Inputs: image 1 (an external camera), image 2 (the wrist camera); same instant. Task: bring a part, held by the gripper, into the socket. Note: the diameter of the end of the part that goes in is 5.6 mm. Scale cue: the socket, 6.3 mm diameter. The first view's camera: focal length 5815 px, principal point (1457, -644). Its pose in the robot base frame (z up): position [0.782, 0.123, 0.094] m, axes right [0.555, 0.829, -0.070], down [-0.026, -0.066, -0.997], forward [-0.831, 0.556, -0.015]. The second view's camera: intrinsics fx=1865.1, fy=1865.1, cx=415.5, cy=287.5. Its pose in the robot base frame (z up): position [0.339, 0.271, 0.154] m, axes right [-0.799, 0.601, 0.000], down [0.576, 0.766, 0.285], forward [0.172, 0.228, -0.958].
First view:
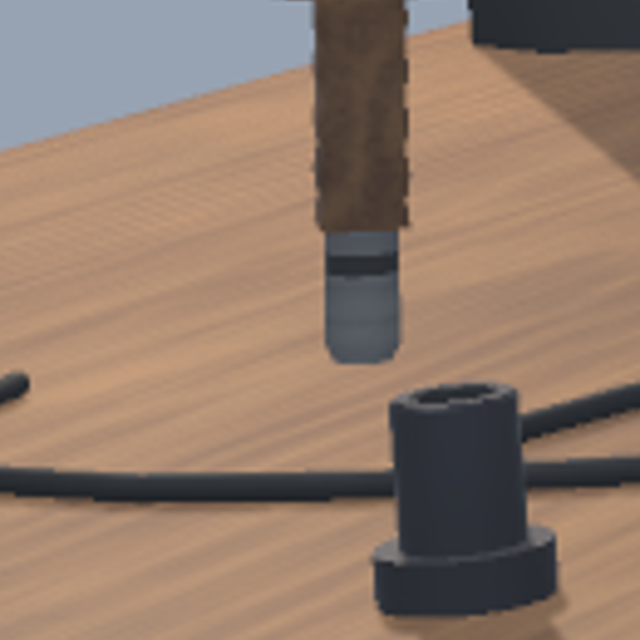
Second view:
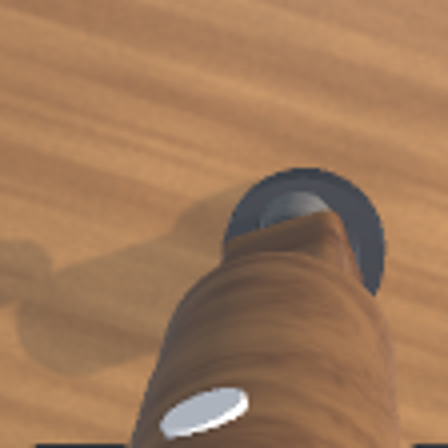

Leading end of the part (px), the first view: (363, 359)
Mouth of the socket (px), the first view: (453, 393)
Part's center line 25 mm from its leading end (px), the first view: (359, 29)
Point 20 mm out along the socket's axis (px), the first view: (434, 130)
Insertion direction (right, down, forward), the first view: [0.07, 1.00, 0.01]
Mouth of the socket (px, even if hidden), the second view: (294, 297)
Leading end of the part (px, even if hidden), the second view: (298, 222)
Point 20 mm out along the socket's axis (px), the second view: (276, 382)
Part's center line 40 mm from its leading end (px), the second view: (268, 443)
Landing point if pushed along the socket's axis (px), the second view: (300, 213)
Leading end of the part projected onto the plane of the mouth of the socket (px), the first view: (366, 397)
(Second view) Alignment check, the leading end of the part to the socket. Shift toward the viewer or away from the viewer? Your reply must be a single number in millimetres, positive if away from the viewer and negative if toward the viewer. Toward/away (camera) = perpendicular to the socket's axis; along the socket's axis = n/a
7
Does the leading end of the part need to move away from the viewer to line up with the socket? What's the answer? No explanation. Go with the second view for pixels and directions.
Yes
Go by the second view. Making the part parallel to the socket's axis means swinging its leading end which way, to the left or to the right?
Right
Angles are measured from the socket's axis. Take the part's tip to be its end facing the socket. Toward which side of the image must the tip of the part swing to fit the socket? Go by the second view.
Right
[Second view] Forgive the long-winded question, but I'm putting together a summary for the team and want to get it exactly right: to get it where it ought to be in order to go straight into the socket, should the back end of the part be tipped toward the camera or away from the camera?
Toward
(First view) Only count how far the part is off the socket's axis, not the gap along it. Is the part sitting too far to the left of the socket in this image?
Yes
